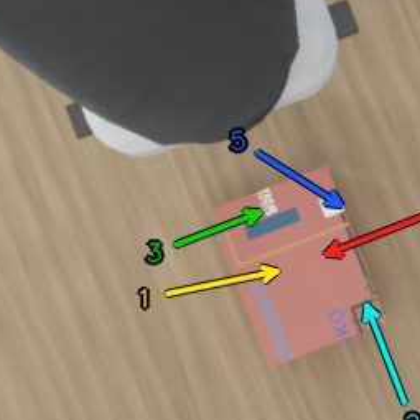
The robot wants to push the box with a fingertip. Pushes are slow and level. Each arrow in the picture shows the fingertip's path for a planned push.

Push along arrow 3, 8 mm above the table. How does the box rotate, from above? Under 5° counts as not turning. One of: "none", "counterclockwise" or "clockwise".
clockwise
